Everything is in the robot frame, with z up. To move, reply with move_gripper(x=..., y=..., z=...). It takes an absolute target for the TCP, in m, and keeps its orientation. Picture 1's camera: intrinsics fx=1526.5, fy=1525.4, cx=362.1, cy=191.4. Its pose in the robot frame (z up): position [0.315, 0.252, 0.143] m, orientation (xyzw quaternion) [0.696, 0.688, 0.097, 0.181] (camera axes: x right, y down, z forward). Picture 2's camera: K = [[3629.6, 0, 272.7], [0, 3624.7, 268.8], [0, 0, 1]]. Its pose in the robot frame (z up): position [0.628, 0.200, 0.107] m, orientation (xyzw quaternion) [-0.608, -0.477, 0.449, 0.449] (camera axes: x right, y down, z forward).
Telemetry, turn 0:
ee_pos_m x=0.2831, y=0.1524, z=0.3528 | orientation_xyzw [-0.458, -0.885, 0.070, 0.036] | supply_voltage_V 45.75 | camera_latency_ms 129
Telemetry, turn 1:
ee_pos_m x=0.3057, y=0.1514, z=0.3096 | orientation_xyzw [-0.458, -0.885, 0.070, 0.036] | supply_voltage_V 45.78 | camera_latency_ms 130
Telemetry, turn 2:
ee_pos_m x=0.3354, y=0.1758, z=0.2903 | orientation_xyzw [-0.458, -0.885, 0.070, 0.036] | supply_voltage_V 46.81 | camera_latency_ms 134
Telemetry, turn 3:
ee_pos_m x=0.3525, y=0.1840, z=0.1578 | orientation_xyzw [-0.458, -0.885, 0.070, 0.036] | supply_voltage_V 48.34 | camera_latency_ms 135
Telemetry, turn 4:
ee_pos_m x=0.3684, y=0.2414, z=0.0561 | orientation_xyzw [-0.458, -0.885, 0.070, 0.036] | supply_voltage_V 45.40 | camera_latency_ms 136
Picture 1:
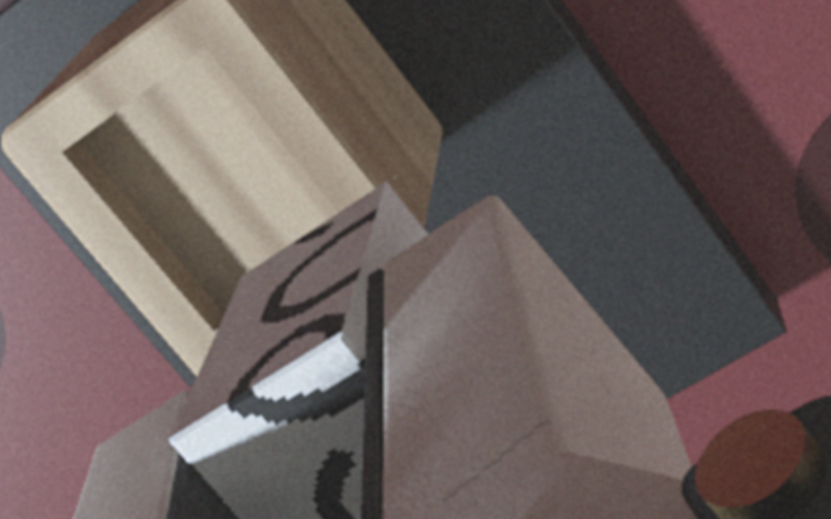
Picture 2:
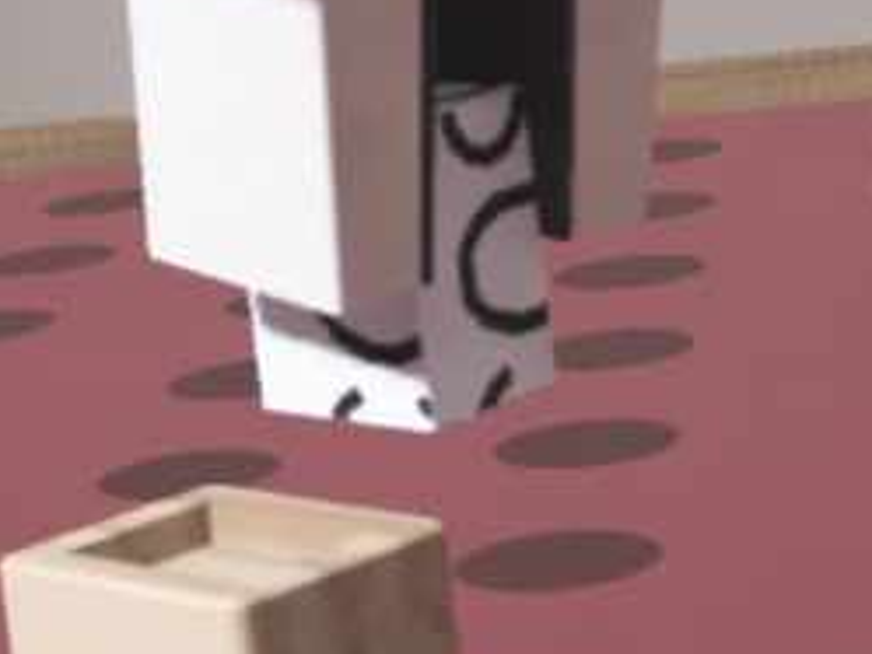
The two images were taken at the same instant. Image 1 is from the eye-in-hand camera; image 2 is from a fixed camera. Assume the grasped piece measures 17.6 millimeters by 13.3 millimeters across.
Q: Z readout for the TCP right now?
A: 0.0561 m
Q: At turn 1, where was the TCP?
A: x=0.3057, y=0.1514, z=0.3096
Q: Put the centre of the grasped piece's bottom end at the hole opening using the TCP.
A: move_gripper(x=0.3630, y=0.2264, z=0.0460)
